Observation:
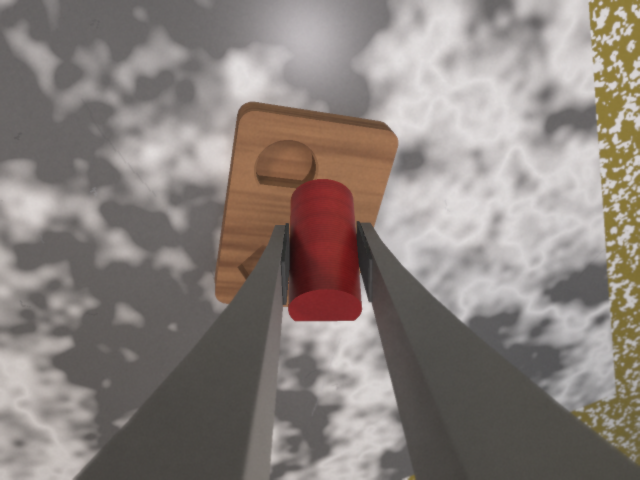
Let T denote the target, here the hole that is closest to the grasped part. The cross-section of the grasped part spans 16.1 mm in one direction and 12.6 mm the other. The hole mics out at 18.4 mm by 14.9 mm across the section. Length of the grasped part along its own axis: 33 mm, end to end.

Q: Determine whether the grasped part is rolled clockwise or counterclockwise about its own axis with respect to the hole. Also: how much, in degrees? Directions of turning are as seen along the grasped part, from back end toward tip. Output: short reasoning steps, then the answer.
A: Across its tip, its midline runs from (290, 201) to (353, 201)
Matched to the hole, that would run from (291, 196) to (351, 206)
So it's rolled about 14° counterclockwise
=> counterclockwise, 14°
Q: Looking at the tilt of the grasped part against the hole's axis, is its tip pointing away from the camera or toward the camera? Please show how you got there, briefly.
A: Tip at (322, 201)
30 mm back along its center line: (324, 300)
If it were straight, that would be at (348, 267)
The difference has a component of 28.1 px away from the camera
At about 3.67 px/mm, that's 28.1 / 3.67 = 7.7 mm
Its back end leans asin(7.7 / 30) = 15° that way, so its tip points toward the camera
=> toward
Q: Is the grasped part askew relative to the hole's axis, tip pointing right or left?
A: right
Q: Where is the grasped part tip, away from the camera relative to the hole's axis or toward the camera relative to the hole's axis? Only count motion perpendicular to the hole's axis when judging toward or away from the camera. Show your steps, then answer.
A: Tip at (322, 201), hole at (286, 170)
Gap along the axis ≈ 28.3 mm
Pushed straight in, it lands at (304, 158)
Its miss has a component of 5.6 px toward the camera
Scale that way ≈ 3.04 px/mm
Offset = 5.6 / 3.04 = 1.8 mm
=> toward
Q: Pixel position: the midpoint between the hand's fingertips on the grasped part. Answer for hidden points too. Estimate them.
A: (322, 240)
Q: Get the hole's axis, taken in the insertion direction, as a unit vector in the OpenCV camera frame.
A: [-0.18, -0.52, 0.83]
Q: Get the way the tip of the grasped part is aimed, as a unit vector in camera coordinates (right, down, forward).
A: [-0.02, -0.77, 0.64]
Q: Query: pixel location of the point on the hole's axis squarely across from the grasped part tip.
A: (301, 216)
